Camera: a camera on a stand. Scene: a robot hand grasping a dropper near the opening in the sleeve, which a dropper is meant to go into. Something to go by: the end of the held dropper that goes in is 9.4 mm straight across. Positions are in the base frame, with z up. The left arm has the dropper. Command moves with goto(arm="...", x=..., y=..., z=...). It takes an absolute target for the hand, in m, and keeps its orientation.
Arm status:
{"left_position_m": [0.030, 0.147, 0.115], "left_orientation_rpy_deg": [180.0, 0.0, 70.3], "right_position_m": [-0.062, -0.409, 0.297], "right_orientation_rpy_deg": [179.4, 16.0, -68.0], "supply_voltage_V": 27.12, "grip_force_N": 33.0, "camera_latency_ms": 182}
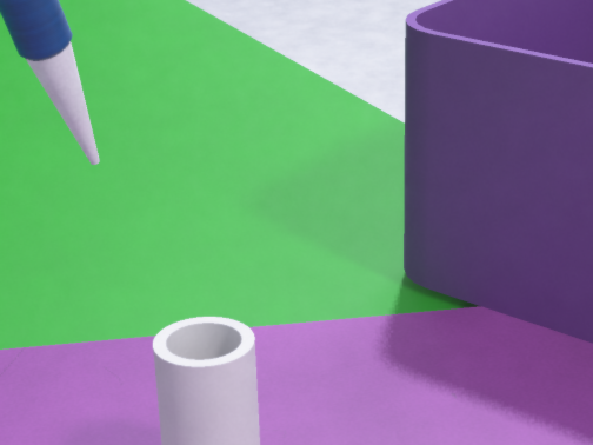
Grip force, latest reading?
33.0 N

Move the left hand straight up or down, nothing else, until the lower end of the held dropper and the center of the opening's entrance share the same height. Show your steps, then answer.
Now at [0.030, 0.147, 0.115]
Move by [0.000, 0.000, -0.025]
x: 0.030 + 0.000 = 0.030
y: 0.147 + 0.000 = 0.147
z: 0.115 - 0.025 = 0.090
=> goto(arm="left", x=0.030, y=0.147, z=0.090)
